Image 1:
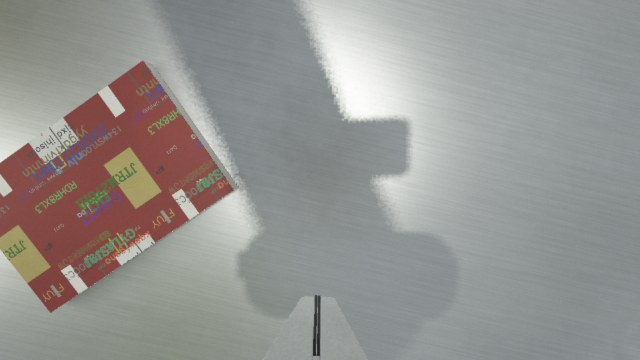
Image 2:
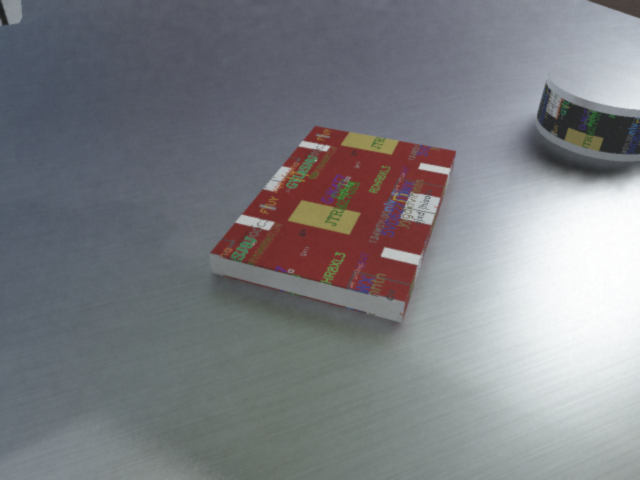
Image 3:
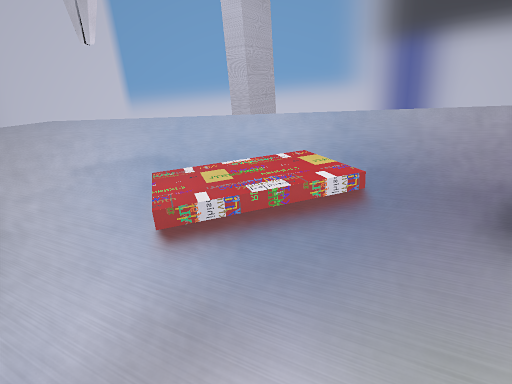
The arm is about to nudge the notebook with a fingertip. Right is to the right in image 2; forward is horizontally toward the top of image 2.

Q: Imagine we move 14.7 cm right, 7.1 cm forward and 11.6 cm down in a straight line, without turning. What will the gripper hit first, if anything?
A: The notebook
